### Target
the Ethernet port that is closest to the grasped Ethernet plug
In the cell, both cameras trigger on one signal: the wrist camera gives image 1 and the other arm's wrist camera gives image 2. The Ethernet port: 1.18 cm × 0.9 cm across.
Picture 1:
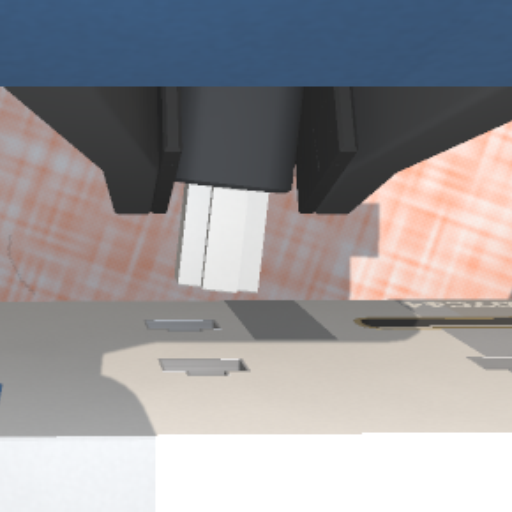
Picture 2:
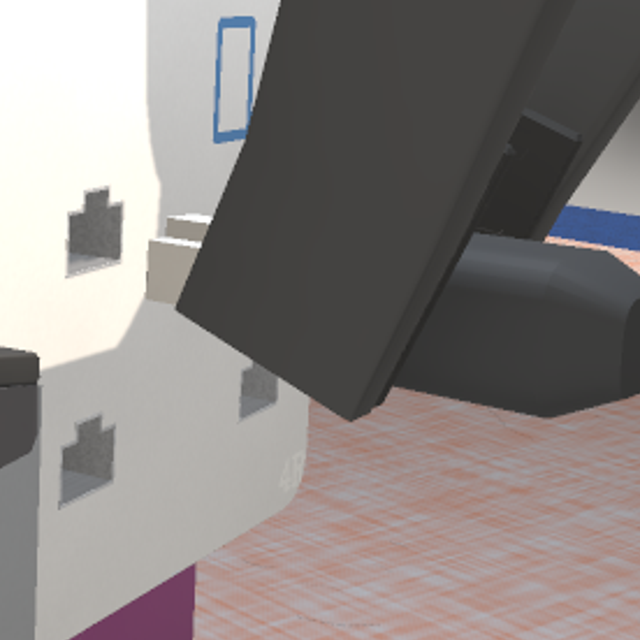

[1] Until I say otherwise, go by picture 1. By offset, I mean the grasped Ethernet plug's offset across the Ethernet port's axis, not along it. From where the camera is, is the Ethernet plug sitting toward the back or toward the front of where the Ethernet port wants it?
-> back
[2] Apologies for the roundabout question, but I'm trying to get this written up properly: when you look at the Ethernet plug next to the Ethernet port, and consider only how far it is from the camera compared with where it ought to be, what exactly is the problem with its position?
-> It's too far from the camera
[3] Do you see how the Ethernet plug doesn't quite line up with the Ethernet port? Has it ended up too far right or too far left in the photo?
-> It's ended up too far right.
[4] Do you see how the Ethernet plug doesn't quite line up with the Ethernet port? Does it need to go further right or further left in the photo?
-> It needs to go further left.
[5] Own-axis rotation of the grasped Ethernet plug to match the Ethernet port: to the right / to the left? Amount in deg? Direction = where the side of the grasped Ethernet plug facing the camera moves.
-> Right, 2 degrees
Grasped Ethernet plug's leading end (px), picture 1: (214, 285)
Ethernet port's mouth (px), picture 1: (203, 365)
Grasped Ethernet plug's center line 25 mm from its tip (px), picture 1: (233, 117)
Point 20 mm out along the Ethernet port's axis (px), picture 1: (204, 229)
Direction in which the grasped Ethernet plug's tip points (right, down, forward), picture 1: [-0.11, 0.99, 0.04]
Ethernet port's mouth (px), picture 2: (95, 238)
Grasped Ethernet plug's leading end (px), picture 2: (175, 264)
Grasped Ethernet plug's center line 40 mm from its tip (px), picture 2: (529, 324)
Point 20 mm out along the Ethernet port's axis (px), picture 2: (253, 260)
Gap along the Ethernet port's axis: 12 mm
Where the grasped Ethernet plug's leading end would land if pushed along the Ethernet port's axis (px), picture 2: (86, 251)
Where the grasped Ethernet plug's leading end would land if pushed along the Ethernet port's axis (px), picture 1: (214, 362)
